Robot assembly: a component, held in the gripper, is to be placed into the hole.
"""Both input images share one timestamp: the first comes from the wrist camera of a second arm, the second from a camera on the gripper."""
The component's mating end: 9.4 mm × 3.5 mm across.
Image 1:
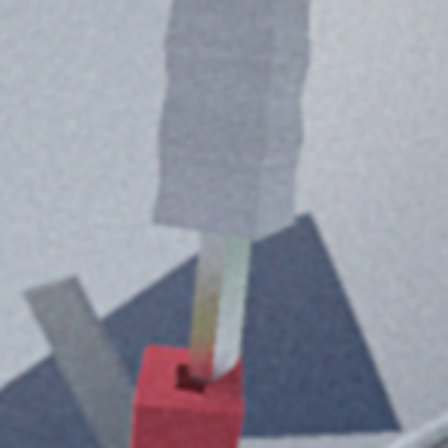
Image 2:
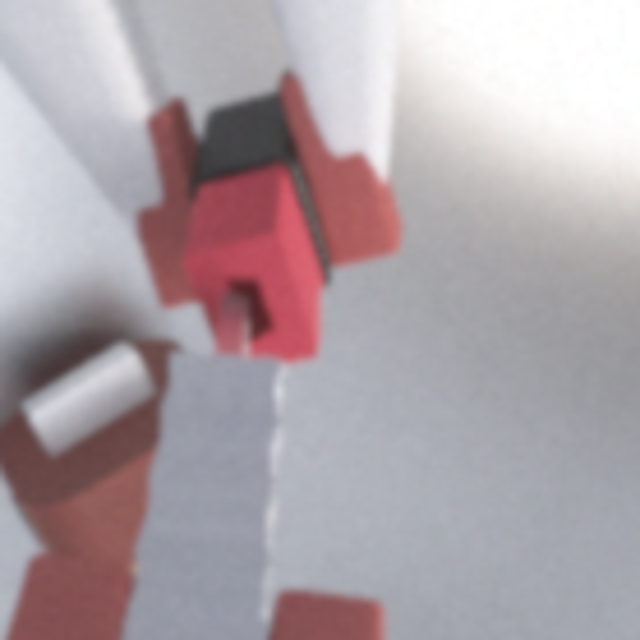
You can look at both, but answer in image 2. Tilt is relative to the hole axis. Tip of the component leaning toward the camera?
Yes
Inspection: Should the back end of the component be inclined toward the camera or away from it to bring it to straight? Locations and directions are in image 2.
The back end should be inclined 3° toward the camera.
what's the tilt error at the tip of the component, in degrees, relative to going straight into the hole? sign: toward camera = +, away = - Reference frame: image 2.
+3°
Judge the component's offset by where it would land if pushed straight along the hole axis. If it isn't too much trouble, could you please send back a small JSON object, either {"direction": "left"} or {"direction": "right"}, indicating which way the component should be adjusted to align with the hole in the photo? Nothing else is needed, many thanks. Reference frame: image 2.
{"direction": "right"}
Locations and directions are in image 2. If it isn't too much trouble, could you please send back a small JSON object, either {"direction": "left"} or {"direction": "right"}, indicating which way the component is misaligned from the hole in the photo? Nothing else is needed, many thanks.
{"direction": "left"}
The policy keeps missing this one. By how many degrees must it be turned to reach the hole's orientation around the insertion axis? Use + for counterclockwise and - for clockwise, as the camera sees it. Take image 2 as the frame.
20°
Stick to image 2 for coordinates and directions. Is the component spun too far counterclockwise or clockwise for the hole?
Clockwise
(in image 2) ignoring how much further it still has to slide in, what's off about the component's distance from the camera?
it's too far
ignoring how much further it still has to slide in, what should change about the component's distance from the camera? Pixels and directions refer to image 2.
make it closer
